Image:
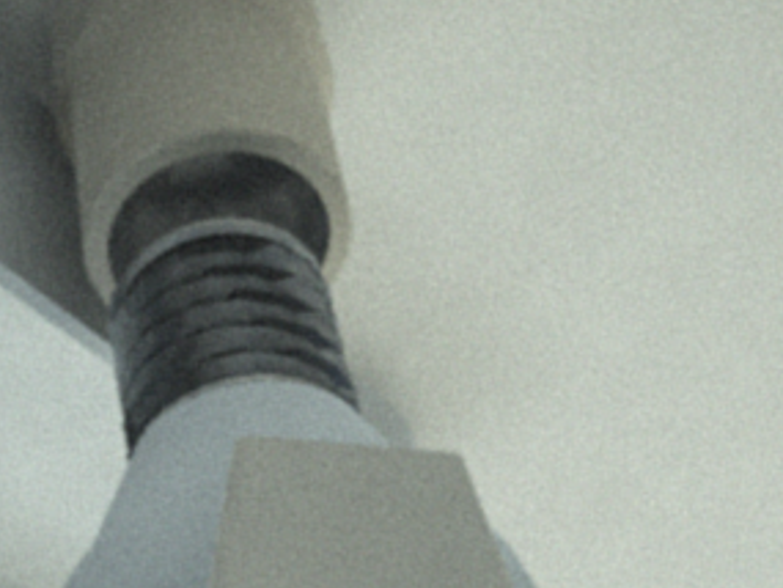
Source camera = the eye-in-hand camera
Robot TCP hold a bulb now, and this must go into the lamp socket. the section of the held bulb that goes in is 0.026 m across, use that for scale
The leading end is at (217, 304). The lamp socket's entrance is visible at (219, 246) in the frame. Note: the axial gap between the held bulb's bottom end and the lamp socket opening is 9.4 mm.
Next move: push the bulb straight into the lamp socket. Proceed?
No. Move the bulb 1 mm right. Then guide it straight in.
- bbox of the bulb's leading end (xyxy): [116, 220, 317, 378]
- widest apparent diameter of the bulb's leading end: 204 px
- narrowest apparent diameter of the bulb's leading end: 156 px
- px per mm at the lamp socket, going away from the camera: 6.6
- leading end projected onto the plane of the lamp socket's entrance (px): (209, 249)
